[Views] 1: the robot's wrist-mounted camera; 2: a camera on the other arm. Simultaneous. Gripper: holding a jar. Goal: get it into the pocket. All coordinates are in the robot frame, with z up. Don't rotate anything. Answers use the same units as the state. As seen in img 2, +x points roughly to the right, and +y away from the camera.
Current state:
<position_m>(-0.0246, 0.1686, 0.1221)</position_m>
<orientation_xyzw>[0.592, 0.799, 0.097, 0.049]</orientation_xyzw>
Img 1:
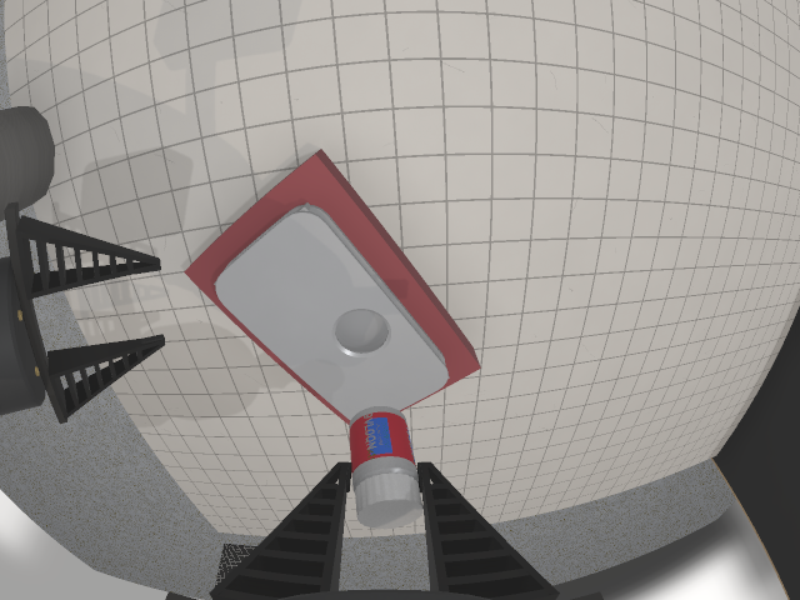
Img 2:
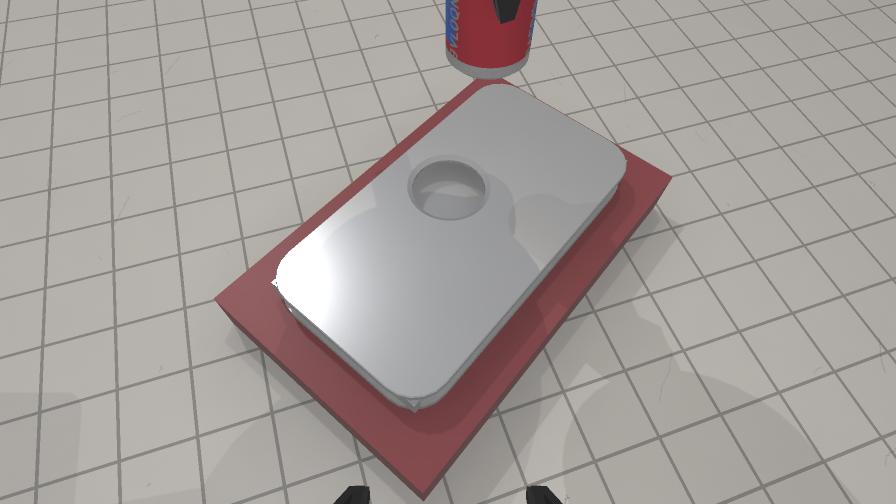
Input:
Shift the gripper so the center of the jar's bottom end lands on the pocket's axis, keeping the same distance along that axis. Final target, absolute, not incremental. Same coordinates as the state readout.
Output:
(-0.0349, 0.1574, 0.1221)

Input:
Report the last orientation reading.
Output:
[0.592, 0.799, 0.097, 0.049]

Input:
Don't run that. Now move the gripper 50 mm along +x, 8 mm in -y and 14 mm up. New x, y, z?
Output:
(0.0254, 0.1606, 0.1361)
